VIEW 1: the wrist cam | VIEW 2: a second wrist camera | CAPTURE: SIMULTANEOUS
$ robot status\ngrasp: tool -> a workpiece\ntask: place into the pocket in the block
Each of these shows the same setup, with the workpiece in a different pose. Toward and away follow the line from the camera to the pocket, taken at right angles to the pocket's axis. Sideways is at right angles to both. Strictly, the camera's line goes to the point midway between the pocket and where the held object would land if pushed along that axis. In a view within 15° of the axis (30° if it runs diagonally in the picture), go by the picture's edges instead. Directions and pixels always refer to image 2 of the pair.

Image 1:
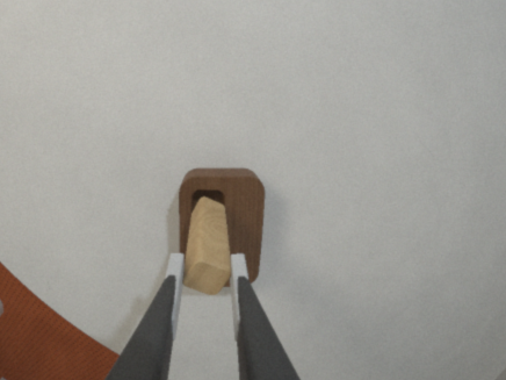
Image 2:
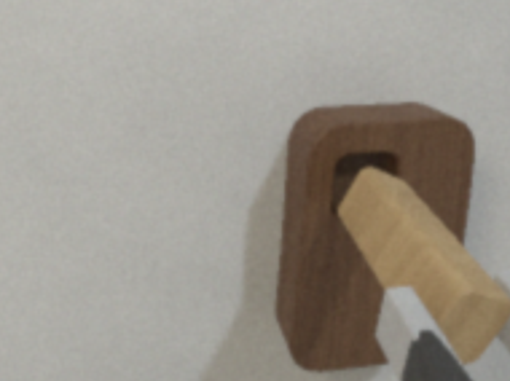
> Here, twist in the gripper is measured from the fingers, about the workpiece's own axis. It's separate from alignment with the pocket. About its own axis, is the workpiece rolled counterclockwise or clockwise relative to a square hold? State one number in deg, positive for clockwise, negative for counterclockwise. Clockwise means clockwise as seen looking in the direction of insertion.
+25.5

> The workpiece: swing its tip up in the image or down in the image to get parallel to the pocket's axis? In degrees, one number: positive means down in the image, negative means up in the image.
+6.4

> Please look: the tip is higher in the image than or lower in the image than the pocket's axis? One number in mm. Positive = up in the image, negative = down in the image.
-2.1

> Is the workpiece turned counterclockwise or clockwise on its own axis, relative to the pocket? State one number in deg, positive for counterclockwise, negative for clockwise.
-25.5
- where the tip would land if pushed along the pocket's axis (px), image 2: [366, 193]

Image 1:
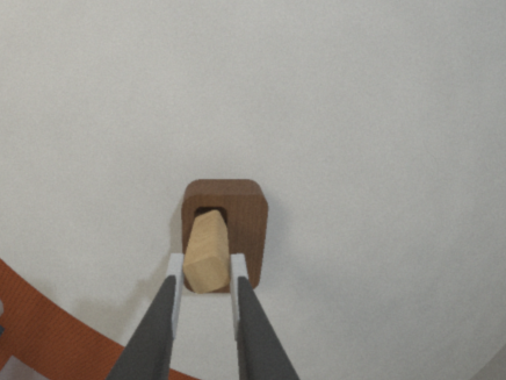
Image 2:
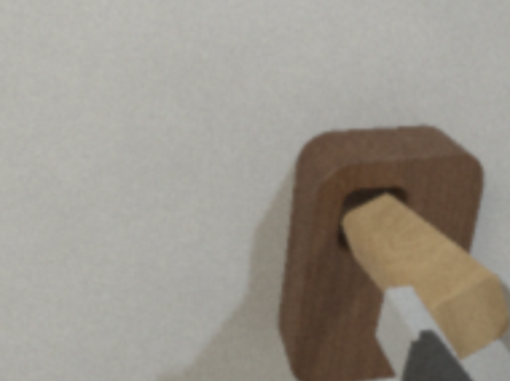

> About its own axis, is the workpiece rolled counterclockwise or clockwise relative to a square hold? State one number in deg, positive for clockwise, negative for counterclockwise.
-24.4

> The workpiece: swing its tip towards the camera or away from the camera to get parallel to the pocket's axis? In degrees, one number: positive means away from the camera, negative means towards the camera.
-9.0

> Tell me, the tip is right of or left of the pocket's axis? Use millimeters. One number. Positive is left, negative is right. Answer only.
+1.0

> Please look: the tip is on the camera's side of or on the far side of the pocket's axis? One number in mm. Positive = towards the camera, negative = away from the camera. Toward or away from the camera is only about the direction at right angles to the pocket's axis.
-1.4

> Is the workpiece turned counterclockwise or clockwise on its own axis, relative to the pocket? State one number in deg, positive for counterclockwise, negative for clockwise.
+24.5
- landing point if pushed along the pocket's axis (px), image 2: [372, 225]

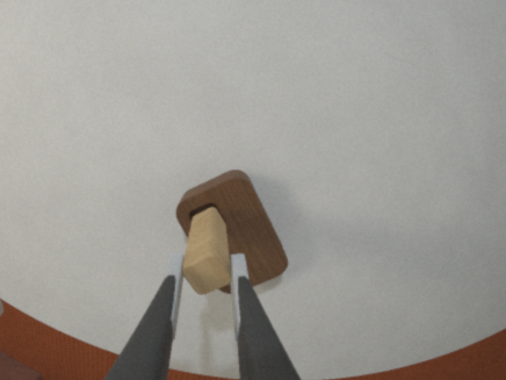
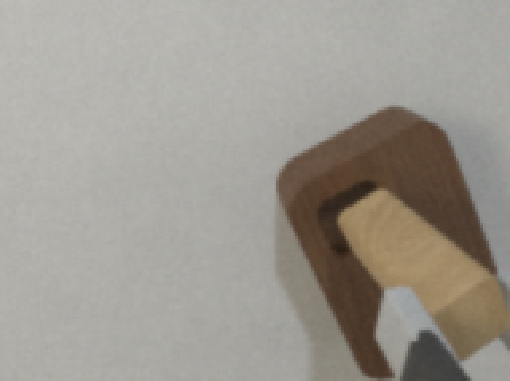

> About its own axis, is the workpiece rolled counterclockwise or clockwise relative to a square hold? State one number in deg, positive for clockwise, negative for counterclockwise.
-30.5

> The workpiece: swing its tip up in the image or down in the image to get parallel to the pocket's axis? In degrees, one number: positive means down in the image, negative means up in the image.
-1.4

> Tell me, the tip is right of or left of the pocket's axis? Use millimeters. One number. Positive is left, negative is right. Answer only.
-1.7

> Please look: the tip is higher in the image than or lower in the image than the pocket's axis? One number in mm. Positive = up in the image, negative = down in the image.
+2.3

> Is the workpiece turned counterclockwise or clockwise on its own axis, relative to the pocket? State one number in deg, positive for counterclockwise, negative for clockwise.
+3.3
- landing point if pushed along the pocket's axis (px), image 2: [362, 211]
